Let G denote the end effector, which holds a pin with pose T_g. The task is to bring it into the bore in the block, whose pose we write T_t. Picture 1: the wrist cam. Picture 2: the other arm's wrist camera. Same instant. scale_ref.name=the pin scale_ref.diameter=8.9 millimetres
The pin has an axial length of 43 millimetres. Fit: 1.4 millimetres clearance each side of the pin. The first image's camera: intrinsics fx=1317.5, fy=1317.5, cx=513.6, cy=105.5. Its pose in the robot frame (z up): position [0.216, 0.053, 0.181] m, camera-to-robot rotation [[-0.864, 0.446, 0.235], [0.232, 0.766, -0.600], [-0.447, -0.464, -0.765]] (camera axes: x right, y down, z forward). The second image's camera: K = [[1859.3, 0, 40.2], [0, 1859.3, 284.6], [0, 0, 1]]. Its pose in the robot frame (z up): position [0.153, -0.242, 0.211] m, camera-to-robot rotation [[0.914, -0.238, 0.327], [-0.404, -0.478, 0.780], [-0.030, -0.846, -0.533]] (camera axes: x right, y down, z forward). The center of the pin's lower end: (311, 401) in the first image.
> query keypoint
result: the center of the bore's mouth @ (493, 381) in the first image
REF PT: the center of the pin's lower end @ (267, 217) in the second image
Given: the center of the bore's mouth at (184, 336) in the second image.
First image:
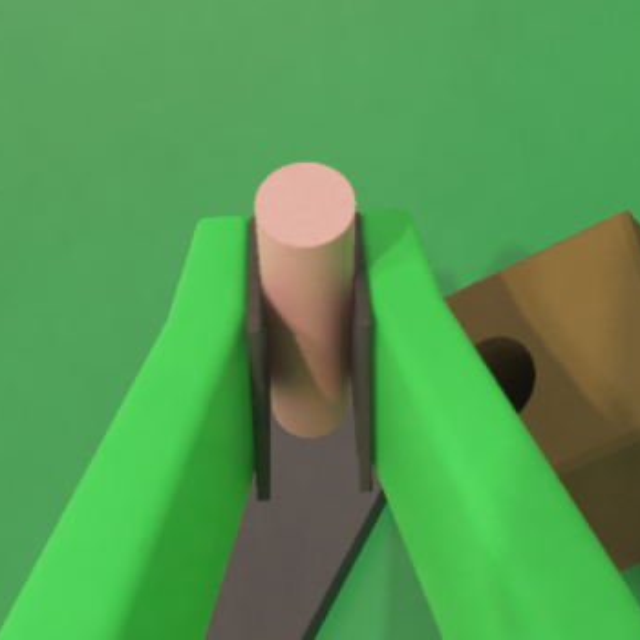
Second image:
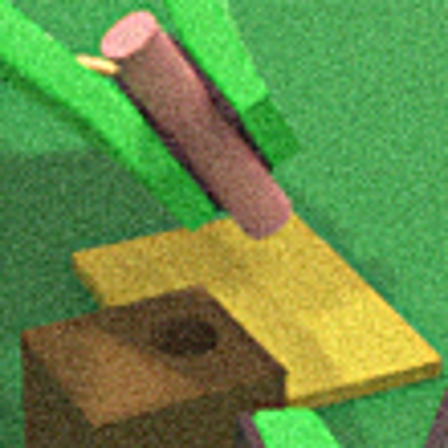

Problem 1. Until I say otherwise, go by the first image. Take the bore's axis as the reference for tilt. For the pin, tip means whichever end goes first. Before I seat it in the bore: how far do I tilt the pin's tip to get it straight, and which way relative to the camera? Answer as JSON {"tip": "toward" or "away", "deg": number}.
{"tip": "toward", "deg": 26}

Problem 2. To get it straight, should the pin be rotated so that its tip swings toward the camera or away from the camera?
Toward the camera

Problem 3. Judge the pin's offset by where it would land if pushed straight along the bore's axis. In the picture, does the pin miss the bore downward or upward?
It misses downward in the picture.

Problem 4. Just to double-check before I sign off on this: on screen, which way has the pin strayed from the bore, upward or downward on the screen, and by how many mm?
Downward, 13 mm

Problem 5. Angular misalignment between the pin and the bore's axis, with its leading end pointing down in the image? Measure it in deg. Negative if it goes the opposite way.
+22

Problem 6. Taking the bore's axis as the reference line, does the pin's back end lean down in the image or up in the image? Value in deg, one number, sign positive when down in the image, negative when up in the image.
-22

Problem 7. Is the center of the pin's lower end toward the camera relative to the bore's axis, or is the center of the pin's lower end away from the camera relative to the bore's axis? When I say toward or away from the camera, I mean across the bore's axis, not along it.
Away

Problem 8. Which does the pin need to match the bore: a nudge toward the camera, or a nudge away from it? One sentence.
It needs a nudge toward the camera.
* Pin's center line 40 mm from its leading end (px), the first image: (306, 222)
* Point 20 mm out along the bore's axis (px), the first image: (411, 327)
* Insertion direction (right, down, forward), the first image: [0.45, 0.46, 0.76]
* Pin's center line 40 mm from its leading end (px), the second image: (139, 50)
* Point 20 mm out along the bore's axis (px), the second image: (185, 231)
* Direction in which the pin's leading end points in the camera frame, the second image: [0.55, 0.60, 0.58]
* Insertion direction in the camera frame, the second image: [0.03, 0.85, 0.53]
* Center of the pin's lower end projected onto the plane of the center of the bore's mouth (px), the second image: (263, 308)
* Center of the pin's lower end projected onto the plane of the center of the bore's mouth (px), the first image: (389, 441)
